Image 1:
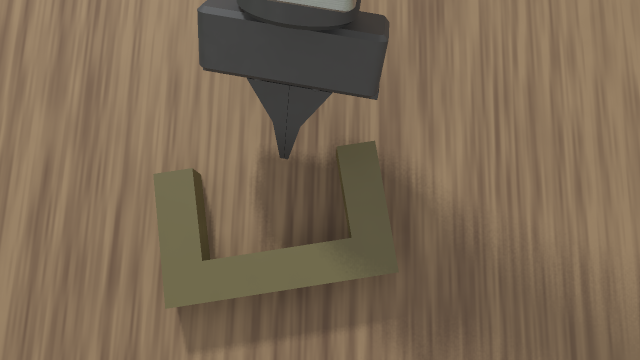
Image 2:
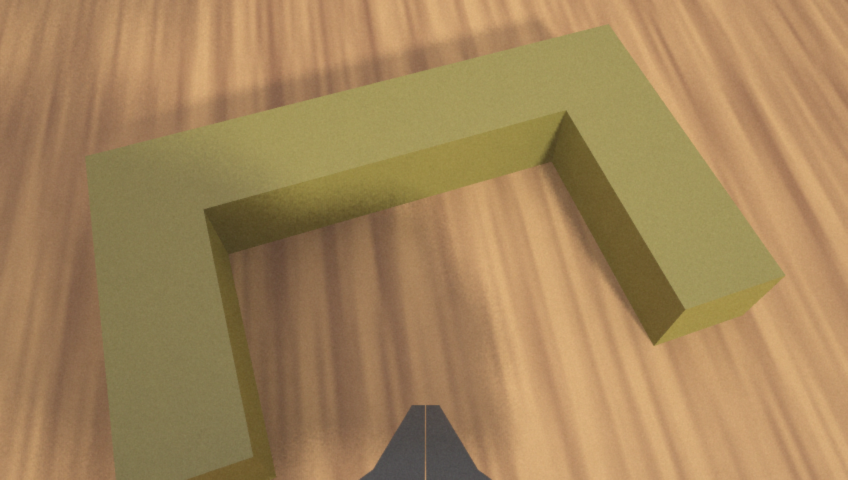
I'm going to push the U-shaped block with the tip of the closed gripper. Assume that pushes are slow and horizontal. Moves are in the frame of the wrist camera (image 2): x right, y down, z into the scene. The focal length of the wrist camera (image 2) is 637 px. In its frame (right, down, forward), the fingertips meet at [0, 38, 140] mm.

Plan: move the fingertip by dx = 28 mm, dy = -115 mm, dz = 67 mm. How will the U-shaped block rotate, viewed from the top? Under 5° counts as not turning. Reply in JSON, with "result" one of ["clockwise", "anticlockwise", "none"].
{"result": "anticlockwise"}

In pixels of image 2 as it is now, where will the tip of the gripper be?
[511, 2]

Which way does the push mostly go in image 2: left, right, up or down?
up

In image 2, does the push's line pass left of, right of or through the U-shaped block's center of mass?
Right of it

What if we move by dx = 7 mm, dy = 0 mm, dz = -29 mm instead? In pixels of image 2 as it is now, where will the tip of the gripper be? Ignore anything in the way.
[465, 457]
